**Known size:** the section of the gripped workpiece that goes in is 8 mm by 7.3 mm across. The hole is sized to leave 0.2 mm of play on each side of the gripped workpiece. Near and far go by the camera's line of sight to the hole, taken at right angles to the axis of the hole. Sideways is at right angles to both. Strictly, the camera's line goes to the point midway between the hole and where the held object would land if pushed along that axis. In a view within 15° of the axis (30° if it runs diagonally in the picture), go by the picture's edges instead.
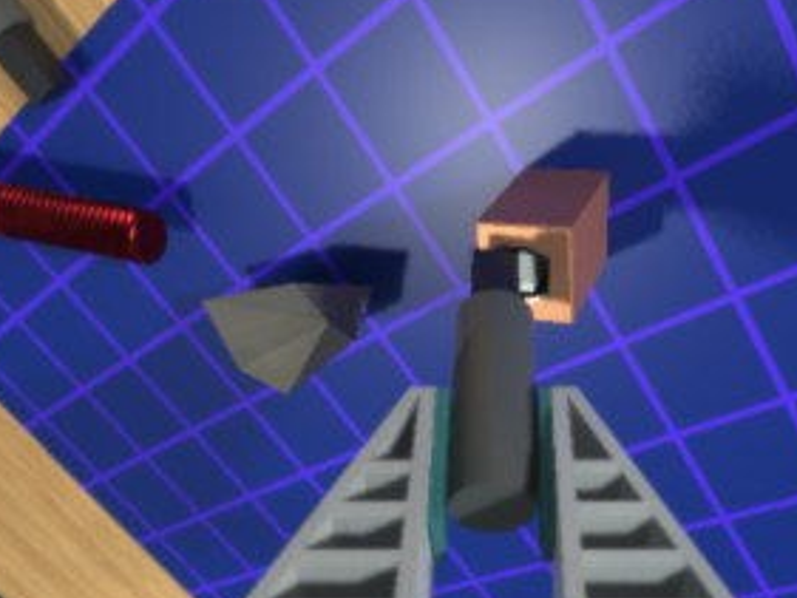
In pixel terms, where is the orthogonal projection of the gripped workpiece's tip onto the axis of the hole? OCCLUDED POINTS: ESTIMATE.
(521, 279)
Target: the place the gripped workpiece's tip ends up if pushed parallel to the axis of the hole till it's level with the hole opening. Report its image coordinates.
(499, 263)
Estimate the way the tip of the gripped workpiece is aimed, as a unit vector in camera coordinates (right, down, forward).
[0.00, -0.78, 0.63]
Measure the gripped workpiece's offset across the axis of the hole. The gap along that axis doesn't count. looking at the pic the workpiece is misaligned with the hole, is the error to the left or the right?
to the left
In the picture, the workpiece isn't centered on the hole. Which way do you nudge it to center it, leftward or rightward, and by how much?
Rightward, 4.4 mm
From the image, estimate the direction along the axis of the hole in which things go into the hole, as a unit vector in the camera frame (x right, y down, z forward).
[0.31, -0.59, 0.75]
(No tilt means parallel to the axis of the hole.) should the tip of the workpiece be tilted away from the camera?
yes
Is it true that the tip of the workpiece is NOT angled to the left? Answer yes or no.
no
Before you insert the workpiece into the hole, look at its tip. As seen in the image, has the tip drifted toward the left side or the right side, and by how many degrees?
The left side, 22 degrees
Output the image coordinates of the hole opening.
(524, 274)
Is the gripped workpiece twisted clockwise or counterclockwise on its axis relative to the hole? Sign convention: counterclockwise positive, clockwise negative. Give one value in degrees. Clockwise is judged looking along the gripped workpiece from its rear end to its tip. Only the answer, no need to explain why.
-6
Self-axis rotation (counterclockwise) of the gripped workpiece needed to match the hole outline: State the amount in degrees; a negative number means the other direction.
6
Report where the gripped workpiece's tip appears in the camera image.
(495, 267)
